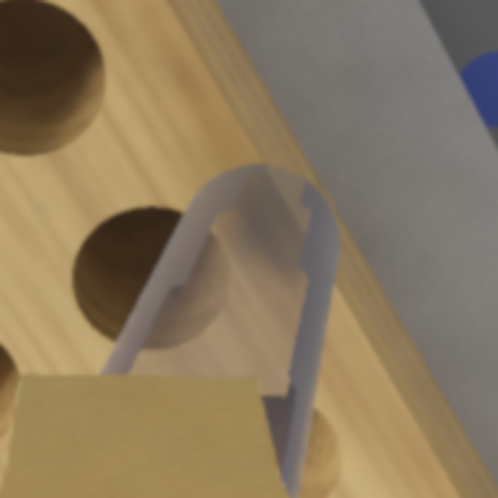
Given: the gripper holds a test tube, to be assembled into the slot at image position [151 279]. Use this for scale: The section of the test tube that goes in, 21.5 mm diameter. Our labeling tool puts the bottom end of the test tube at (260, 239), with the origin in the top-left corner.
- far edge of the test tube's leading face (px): (266, 307)
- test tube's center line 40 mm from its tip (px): (225, 345)
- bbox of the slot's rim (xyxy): [72, 206, 229, 350]
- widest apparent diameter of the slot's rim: 158 px
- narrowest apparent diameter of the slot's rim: 144 px
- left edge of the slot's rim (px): (72, 289)
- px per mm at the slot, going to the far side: 6.5
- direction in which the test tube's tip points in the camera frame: [0.15, -0.24, 0.96]
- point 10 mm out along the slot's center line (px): (152, 310)
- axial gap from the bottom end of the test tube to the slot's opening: 8.0 mm
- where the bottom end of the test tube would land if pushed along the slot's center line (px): (255, 217)
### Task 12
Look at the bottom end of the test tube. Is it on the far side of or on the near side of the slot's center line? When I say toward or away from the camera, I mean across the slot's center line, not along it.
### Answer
near side
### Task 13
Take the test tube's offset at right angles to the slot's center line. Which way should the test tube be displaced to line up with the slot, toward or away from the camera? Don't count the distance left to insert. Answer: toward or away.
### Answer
away
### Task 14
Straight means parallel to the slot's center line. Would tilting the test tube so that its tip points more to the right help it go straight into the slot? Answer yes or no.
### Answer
no
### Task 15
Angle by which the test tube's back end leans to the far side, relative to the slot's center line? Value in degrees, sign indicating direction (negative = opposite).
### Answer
-7
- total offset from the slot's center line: 17.3 mm
